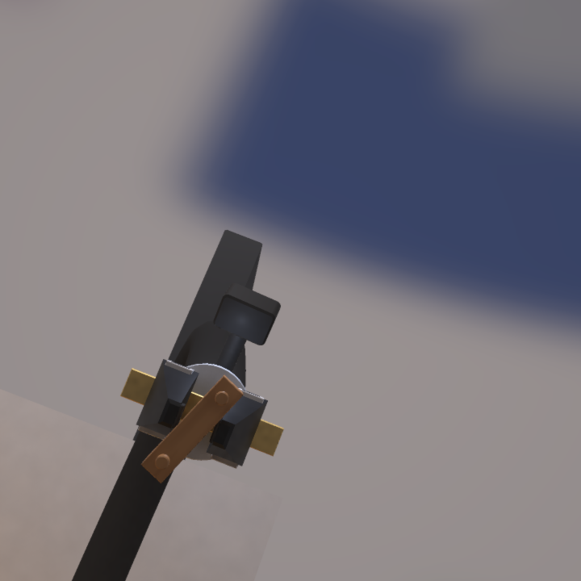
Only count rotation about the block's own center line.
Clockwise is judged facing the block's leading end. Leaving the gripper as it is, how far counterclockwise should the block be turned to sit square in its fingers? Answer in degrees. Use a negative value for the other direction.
21

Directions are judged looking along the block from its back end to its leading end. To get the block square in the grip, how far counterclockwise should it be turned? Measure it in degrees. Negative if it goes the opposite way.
-21
